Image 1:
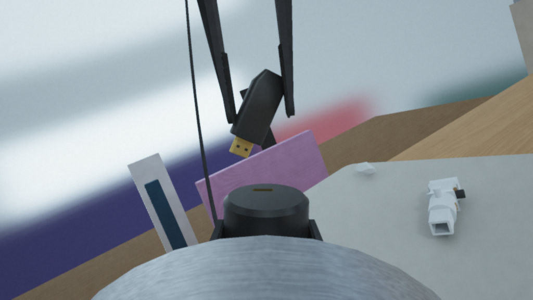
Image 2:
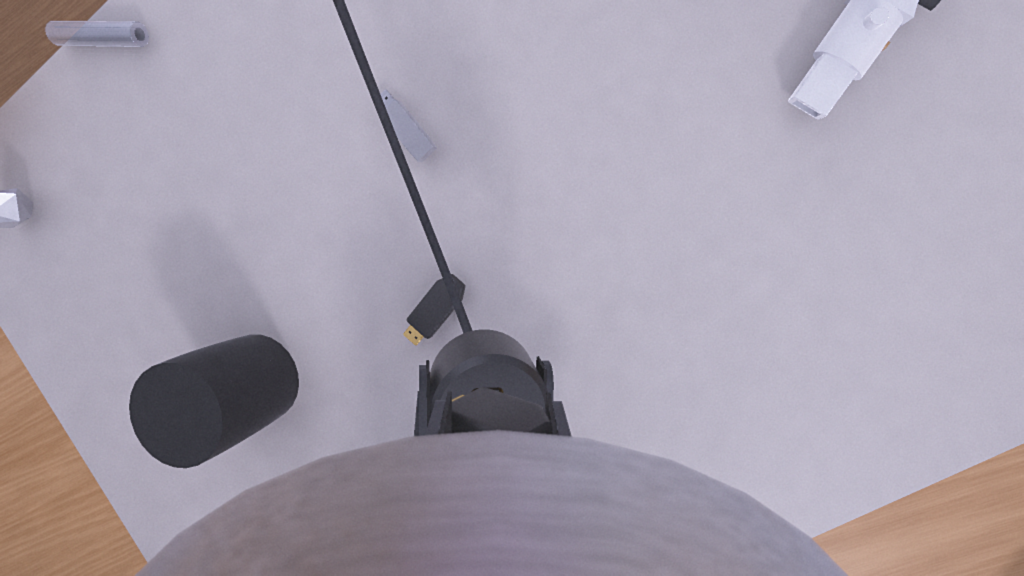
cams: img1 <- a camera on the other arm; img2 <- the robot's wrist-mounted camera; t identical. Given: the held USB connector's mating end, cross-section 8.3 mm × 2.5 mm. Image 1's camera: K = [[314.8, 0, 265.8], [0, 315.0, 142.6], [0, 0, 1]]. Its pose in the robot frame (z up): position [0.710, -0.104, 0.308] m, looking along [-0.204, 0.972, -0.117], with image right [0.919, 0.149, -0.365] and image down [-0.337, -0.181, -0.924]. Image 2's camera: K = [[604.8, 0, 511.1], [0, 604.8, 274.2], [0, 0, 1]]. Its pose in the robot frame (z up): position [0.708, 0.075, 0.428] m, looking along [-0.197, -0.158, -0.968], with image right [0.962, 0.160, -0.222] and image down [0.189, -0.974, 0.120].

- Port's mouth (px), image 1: [262, 189]
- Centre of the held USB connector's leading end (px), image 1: [238, 155]
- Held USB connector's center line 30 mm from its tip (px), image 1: [267, 87]
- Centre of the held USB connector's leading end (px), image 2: [452, 404]
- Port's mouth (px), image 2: [487, 392]
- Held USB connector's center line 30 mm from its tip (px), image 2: [518, 432]
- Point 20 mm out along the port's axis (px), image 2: [496, 424]
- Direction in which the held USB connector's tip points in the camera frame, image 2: [-0.53, 0.00, 0.85]
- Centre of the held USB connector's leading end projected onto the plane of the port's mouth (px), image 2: [449, 384]
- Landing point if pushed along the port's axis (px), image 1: [238, 187]
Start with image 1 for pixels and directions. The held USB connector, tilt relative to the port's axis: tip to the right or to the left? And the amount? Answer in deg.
Left, 24°
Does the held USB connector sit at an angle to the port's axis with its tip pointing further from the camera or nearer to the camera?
Nearer
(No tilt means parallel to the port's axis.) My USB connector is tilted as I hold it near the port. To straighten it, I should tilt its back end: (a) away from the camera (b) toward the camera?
b
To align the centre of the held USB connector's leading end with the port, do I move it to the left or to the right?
Right
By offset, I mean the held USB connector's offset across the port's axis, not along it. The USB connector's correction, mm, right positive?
9.9 mm
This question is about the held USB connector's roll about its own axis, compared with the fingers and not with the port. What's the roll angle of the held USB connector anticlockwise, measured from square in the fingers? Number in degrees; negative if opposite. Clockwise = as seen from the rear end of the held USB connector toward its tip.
19
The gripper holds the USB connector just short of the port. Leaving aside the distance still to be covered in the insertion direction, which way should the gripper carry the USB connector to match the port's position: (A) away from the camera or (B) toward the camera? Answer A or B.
B
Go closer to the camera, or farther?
Closer.
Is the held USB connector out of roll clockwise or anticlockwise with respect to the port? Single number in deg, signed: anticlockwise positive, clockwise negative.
15
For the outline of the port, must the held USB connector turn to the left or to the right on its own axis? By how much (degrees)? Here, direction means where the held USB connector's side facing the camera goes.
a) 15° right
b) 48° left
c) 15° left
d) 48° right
c
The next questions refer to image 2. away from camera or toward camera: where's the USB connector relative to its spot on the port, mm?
toward camera, 4.8 mm
